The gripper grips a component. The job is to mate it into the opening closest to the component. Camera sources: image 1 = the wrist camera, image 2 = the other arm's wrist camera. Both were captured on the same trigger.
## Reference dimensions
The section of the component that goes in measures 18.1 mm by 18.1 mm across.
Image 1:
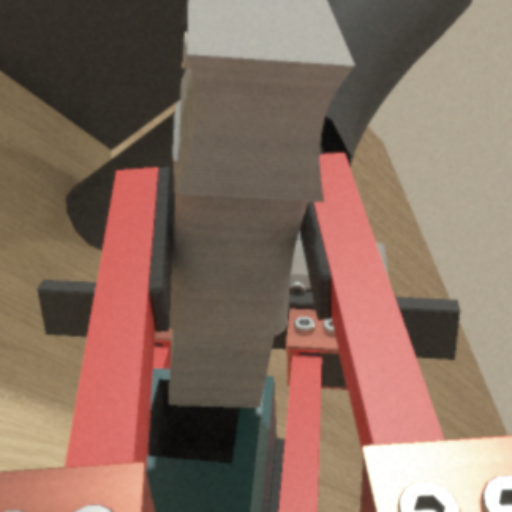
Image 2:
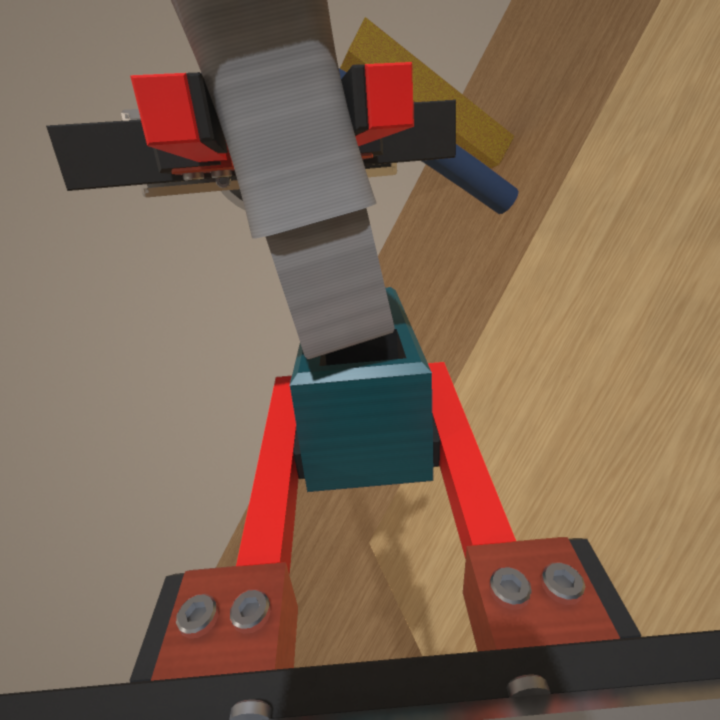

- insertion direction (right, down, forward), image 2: [0.08, 0.91, 0.41]
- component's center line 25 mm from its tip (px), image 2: (309, 212)
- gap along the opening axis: 6.3 mm
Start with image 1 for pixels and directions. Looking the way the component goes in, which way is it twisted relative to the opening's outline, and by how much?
Counterclockwise, 10.0°
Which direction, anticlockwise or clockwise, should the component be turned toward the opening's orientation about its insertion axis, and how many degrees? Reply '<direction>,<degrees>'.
clockwise,10.0
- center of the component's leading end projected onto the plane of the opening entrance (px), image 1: (215, 390)
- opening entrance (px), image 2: (361, 345)
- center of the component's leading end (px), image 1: (213, 370)
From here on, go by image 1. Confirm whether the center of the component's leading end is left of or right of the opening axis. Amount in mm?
right, 5.4 mm
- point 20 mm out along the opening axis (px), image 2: (353, 259)
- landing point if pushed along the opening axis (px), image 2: (346, 359)
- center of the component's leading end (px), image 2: (343, 333)
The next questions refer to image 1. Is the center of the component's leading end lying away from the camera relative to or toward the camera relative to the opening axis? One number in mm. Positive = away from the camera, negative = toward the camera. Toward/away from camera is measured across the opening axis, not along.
6.1
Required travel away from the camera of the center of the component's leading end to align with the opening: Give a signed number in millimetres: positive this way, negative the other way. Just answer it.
-6.1
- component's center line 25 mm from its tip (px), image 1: (224, 283)
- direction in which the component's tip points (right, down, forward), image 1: [-0.09, 0.83, 0.55]
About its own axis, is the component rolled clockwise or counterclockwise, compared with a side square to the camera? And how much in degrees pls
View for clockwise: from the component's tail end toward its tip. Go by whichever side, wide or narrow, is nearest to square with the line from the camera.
counterclockwise, 7.3°
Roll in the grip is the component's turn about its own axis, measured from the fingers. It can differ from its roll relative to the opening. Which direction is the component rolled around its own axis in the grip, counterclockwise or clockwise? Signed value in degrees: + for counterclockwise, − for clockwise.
-0.2
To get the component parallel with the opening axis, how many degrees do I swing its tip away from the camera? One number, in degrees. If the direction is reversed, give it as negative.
-3.3
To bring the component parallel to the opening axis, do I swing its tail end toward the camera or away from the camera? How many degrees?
away, 3.3°
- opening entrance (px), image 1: (193, 418)
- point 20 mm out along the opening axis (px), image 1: (183, 350)
